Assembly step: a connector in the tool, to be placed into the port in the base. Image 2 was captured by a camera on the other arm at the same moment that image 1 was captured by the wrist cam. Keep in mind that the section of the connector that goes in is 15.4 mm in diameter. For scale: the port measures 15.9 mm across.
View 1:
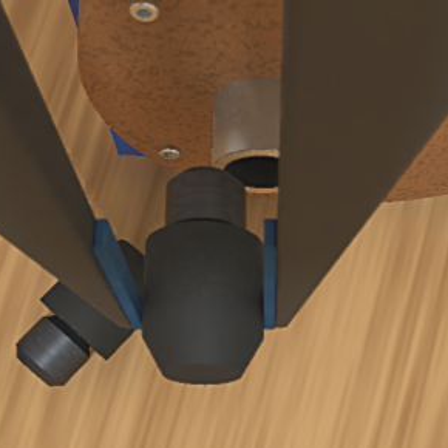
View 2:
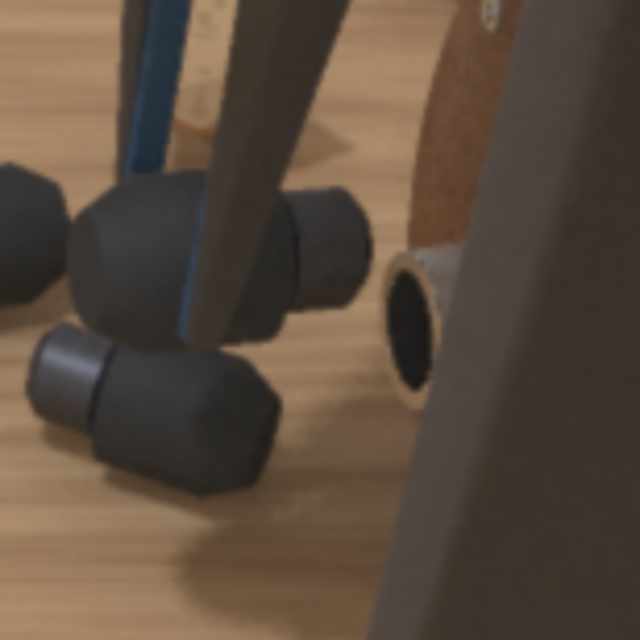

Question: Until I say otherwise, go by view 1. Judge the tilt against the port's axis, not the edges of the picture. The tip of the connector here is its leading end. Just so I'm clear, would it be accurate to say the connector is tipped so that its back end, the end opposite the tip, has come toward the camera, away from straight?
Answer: Yes
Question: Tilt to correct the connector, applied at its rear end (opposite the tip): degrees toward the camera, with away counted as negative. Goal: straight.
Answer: -5°
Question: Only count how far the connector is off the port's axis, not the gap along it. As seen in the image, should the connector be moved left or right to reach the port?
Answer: Right
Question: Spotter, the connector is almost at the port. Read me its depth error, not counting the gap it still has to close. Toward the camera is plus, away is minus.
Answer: +6.0 mm
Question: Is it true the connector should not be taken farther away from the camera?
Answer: No
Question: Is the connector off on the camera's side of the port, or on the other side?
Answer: the camera's side
